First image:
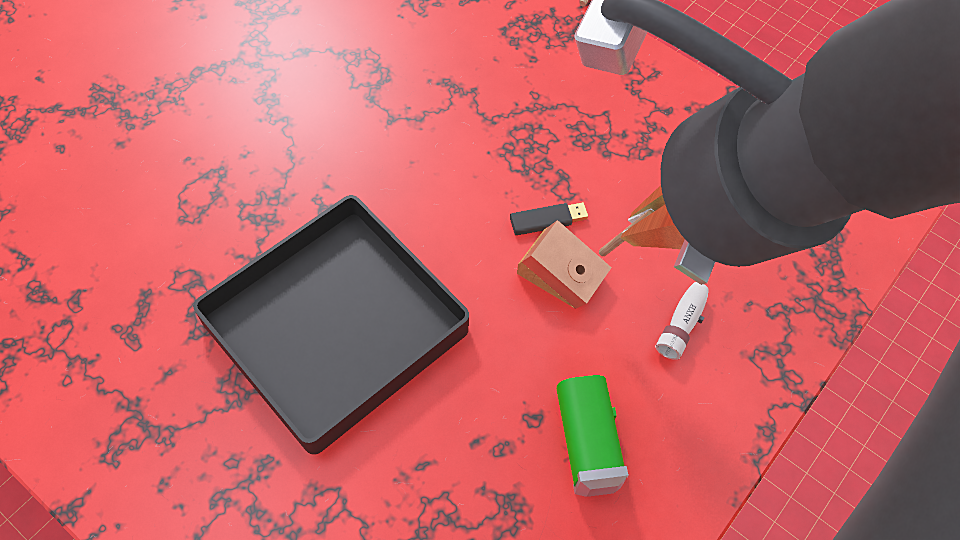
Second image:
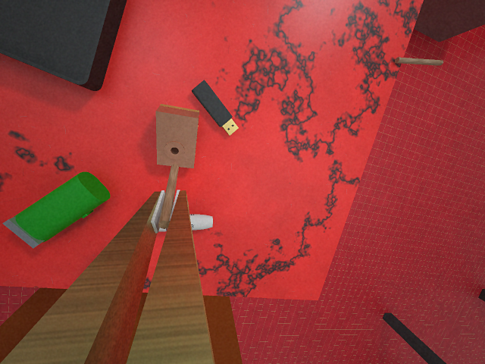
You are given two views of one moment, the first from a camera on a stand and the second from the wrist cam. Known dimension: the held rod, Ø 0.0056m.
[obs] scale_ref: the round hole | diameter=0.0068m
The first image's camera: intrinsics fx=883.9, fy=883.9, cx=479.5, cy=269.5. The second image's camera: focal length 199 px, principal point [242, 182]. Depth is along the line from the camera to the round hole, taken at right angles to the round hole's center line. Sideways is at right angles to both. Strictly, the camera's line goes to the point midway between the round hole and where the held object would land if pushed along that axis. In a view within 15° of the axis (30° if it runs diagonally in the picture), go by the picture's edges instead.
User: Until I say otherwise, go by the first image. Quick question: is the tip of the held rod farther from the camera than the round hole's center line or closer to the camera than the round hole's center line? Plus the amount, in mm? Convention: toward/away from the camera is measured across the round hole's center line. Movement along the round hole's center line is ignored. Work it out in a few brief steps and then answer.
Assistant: The first image: leading end at [602, 252], round hole at [580, 269]
The second image: leading end at [174, 167], round hole at [174, 150]
Let g be the gap along the axis, d the offset away from the first image's camera, and s the offset downward in the first image
s ≈ -2.4 mm
In the first image it looks 17.5 mm out along the axis: 0.51 g + 0.86 d = 17.5
In the second image it looks 3.5 mm across the axis (right is positive): 0.99 d - 0.16 s = 3.5
Solving: g = 29.0 mm, d = 3.1 mm
=> farther, 3.1 mm

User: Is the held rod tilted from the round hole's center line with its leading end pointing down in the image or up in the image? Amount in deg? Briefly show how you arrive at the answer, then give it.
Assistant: Leading end at [602, 252]
20 mm back along its center line: [617, 241]
If it were straight, that would be at [618, 243]
The difference has a component of 2.6 px up in the image
At about 1.64 px/mm, that's 2.6 / 1.64 = 1.6 mm
Its rear end leans asin(1.6 / 20) = 5° that way, so its leading end points down in the image
=> down, 5°

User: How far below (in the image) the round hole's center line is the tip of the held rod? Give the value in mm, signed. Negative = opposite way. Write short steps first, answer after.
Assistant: Leading end at [602, 252], round hole at [580, 269]
Gap along the axis ≈ 29.1 mm
Pushed straight in, it lands at [582, 264]
Its miss has a component of 3.7 px up in the image
Scale that way ≈ 1.52 px/mm
Offset = 3.7 / 1.52 = 2.4 mm
=> -2.4
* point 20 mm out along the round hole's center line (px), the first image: [594, 261]
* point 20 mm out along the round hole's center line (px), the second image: [171, 162]
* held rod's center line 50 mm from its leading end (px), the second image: [167, 208]
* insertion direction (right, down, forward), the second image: [-0.14, -0.58, 0.81]
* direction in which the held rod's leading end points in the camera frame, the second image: [-0.20, -0.52, 0.83]
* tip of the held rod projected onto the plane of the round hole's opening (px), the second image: [179, 150]
